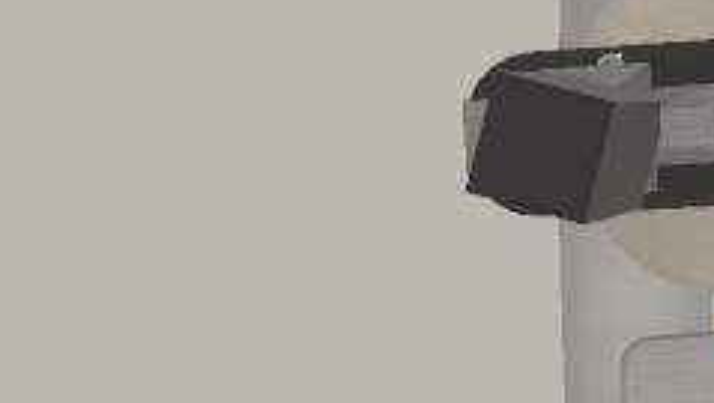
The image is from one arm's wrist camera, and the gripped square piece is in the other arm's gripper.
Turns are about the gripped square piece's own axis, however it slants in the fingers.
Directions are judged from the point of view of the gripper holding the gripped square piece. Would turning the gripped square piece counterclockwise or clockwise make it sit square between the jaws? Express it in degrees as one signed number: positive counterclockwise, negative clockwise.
-18
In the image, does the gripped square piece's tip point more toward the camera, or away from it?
toward
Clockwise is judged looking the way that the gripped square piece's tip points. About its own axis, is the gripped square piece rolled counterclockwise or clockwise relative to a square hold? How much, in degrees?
counterclockwise, 18°
